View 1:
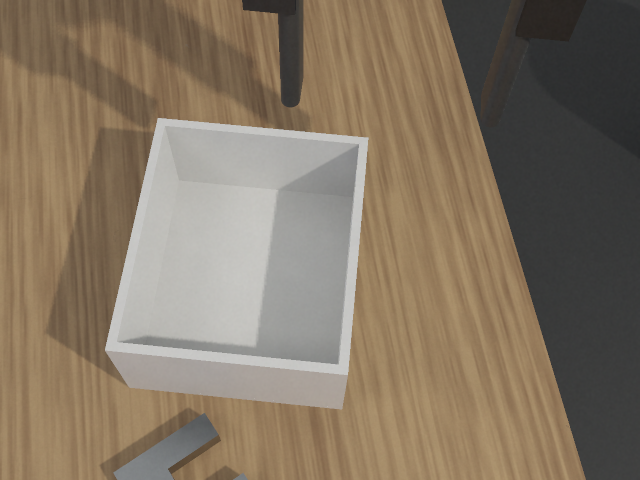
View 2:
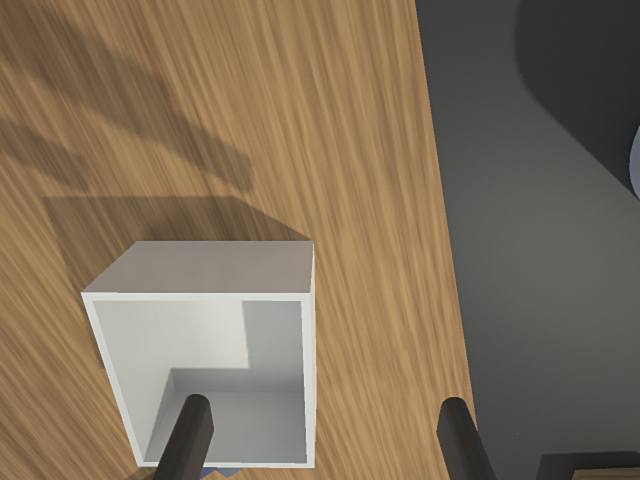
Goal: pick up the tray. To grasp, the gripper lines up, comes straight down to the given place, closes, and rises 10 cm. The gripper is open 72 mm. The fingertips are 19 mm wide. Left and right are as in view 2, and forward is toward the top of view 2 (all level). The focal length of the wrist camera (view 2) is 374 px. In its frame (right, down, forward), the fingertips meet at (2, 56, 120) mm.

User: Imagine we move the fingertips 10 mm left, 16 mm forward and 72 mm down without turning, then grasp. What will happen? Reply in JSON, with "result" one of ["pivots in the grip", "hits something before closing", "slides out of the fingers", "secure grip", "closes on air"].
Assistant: {"result": "hits something before closing"}

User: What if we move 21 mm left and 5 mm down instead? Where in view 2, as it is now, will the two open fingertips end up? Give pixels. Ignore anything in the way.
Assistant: (152, 401) and (368, 403)

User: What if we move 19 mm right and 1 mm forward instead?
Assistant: (272, 413) and (499, 416)

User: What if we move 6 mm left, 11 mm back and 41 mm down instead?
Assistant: (227, 353) and (394, 354)
